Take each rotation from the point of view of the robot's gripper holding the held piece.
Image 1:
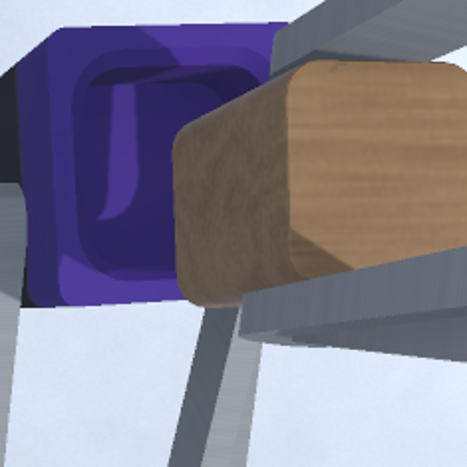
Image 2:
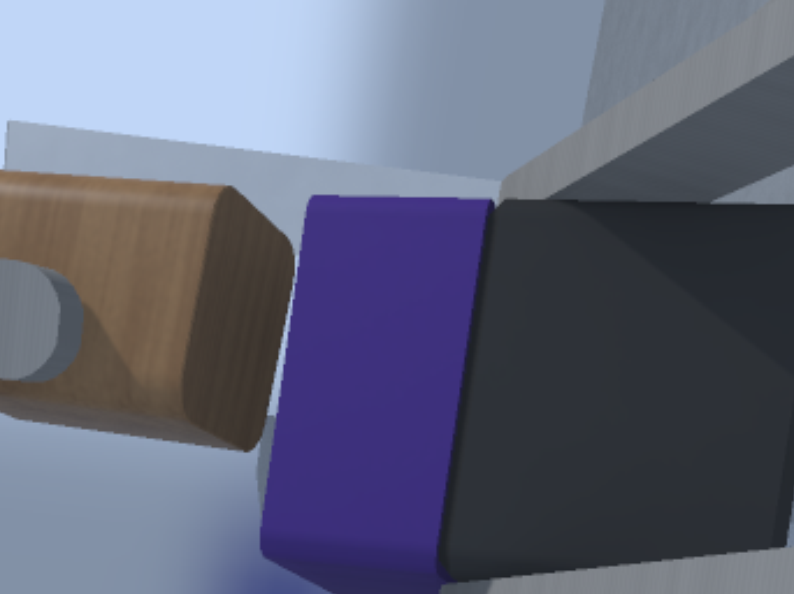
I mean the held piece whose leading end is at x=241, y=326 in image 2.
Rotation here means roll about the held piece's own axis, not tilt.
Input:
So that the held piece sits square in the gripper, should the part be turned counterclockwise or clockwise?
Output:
Clockwise
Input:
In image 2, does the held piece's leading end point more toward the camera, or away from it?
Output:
Toward
